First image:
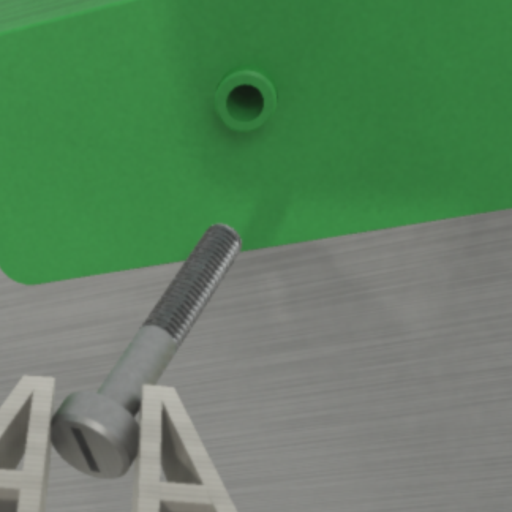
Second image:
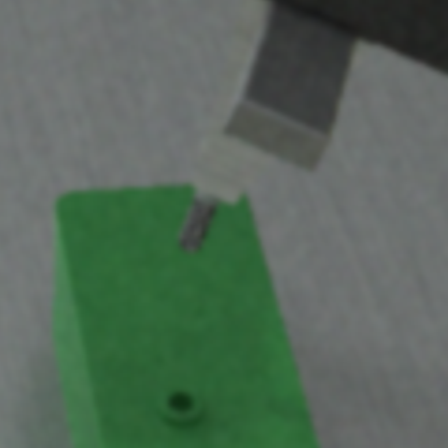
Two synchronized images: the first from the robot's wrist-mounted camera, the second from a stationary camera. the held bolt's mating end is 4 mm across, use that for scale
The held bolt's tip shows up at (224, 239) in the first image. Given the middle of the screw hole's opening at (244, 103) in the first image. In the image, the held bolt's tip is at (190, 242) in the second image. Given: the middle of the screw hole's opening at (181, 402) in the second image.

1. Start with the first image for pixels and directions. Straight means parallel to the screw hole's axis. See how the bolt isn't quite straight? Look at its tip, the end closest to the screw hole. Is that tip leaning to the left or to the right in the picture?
Right
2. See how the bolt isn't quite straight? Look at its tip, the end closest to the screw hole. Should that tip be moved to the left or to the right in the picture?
Left
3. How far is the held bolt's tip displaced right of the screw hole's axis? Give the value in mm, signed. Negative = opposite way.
1
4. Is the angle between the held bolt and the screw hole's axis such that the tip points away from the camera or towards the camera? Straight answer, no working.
towards
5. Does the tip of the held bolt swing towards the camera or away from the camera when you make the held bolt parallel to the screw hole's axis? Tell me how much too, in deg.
13° away
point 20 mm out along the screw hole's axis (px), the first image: (228, 172)
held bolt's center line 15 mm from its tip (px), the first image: (158, 340)
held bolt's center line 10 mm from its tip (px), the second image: (202, 211)
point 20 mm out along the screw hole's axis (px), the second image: (185, 314)
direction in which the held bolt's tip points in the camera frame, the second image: [-0.02, 0.61, 0.79]
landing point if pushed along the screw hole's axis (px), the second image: (183, 397)
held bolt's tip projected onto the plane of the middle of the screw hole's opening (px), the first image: (253, 105)
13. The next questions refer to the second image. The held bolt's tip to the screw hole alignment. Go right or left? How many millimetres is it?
0 mm
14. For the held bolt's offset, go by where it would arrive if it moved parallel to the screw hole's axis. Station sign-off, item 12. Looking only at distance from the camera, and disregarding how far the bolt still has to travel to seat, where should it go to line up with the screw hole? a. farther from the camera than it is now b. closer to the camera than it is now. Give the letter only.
b
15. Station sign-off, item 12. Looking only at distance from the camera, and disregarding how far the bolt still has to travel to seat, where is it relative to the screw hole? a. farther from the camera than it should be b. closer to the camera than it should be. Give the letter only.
a
